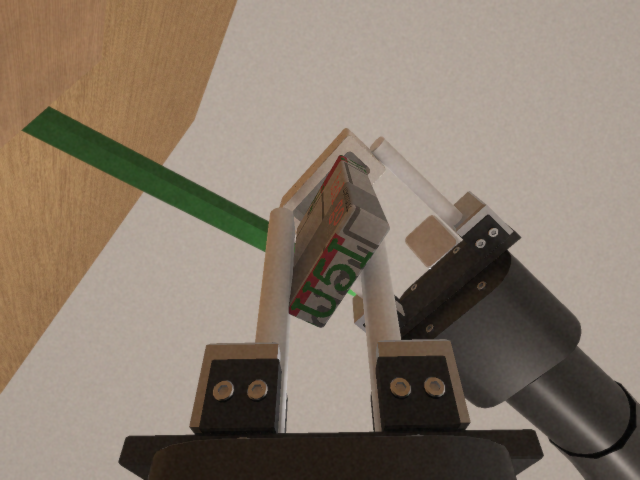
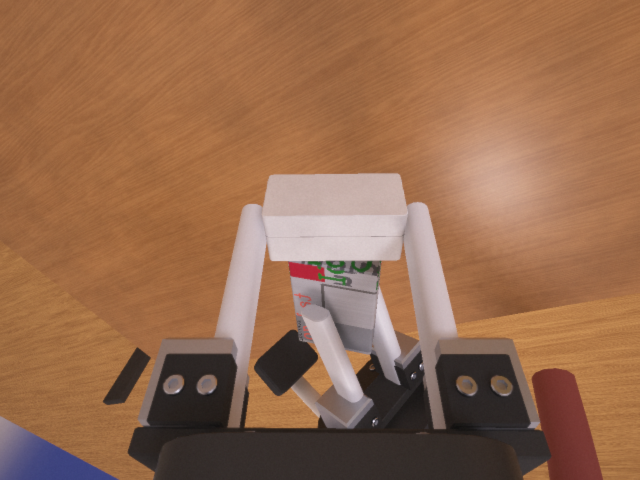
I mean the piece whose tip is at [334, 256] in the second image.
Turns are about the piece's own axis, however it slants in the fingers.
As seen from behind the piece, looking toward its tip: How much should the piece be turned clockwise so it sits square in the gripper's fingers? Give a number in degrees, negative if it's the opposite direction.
-30

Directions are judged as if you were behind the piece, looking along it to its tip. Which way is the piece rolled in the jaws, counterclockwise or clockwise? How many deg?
30° clockwise
